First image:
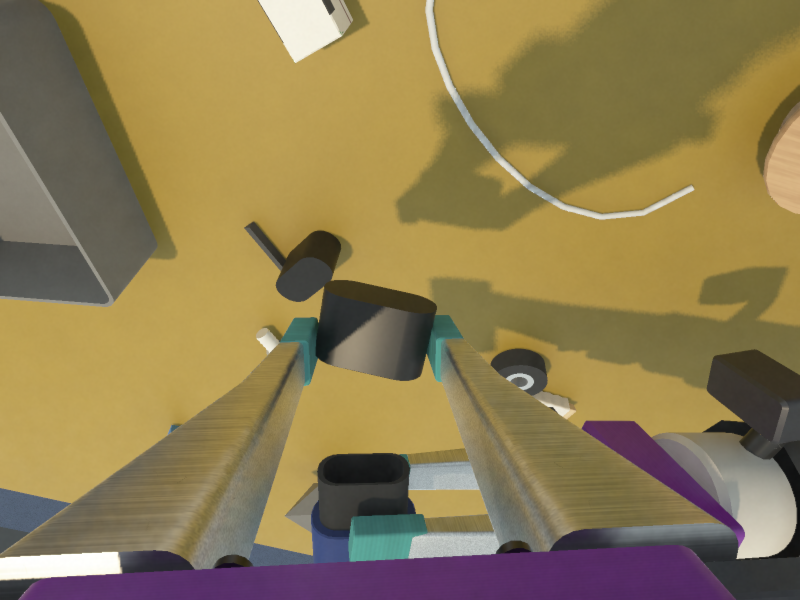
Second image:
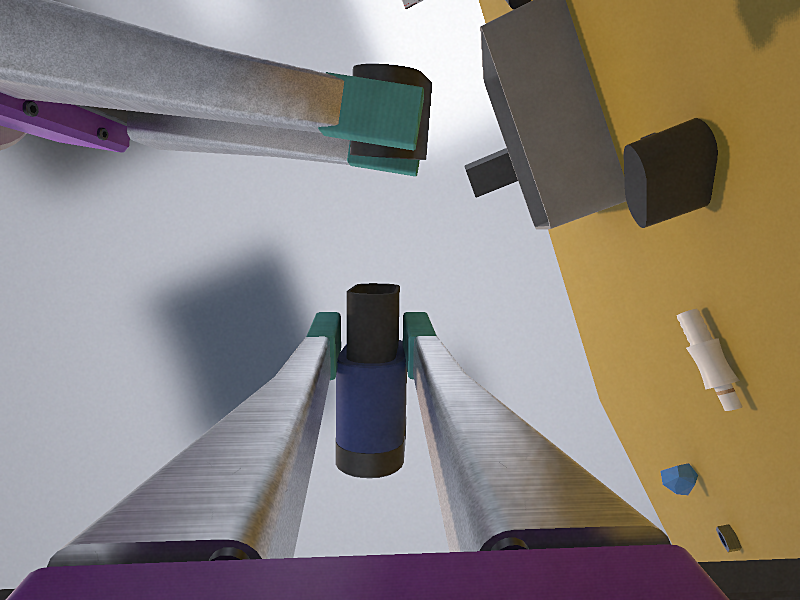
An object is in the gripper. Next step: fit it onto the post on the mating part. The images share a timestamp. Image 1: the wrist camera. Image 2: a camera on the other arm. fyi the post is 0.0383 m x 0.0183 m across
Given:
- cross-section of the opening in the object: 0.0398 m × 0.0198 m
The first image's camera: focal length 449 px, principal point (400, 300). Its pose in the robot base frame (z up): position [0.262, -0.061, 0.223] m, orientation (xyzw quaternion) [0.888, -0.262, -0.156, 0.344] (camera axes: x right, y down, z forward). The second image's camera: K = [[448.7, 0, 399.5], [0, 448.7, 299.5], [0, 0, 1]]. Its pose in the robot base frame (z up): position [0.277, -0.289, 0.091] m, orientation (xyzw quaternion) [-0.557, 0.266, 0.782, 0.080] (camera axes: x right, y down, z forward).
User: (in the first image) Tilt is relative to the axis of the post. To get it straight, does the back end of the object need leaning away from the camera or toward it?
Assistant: Toward the camera
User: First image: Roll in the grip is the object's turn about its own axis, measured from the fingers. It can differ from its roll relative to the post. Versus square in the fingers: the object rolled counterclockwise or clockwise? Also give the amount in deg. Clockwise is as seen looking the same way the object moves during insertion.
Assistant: clockwise, 10°
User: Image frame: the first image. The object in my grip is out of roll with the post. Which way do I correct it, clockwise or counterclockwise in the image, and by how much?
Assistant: Counterclockwise, by 10°.
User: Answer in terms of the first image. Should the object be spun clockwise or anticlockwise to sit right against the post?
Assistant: anticlockwise
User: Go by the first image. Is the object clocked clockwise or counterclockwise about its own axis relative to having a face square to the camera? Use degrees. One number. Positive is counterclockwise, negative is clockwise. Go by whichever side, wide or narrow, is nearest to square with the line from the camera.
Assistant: -5
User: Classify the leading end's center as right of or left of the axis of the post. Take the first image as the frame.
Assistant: right
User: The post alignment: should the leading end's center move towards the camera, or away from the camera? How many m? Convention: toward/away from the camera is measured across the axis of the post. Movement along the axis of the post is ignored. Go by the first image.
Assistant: towards, 0.0054 m
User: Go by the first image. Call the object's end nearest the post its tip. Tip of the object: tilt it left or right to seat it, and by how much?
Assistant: Right by 10°
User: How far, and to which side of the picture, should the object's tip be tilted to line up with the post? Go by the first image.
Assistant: 10° to the right
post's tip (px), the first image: (363, 468)
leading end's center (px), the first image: (368, 360)
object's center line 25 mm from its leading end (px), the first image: (380, 300)
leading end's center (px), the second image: (390, 157)
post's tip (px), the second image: (374, 288)
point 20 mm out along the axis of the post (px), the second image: (375, 235)
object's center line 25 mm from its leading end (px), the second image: (395, 82)
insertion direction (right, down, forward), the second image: [-0.02, 0.99, 0.14]
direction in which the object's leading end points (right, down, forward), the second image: [-0.07, 0.95, 0.31]
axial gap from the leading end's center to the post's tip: 0.0484 m
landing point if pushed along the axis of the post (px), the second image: (388, 289)
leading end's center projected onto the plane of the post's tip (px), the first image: (368, 459)
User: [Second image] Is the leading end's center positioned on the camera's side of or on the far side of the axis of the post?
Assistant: camera's side
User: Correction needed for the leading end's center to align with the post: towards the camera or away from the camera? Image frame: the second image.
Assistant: away
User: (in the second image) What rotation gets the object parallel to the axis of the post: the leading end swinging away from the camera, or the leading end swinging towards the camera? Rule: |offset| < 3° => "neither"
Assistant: towards
